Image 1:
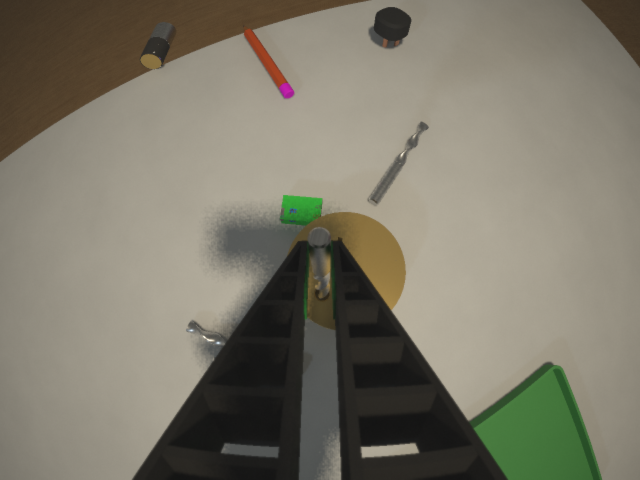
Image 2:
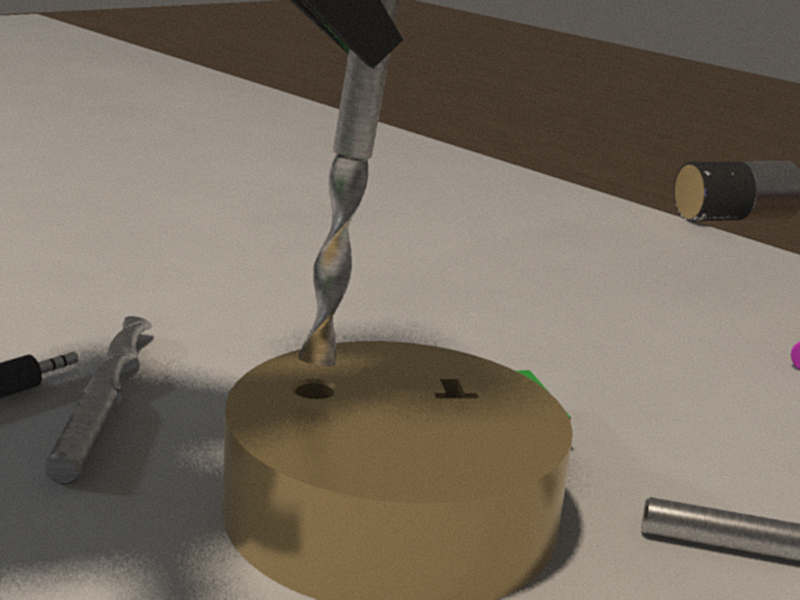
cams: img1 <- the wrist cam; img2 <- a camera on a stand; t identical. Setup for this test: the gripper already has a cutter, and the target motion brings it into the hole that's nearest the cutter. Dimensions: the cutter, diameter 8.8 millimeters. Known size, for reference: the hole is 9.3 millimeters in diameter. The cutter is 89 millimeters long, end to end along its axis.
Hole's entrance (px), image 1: (322, 293)
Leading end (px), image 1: (322, 292)
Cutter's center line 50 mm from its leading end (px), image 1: (321, 268)
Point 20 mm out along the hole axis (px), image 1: (322, 289)
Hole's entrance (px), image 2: (314, 388)
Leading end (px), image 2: (316, 361)
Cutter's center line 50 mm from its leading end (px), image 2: (352, 153)
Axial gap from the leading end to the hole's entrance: 7.1 mm
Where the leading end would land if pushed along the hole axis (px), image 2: (315, 389)
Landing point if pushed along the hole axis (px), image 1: (322, 293)
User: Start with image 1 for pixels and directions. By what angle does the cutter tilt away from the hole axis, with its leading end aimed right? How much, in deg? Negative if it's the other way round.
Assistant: +1
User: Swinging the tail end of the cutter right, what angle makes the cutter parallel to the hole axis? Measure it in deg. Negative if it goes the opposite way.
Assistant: +1
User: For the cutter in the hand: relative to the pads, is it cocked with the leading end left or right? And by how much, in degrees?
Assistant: Right, 1°
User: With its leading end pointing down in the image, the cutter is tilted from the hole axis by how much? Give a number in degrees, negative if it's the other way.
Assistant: +7
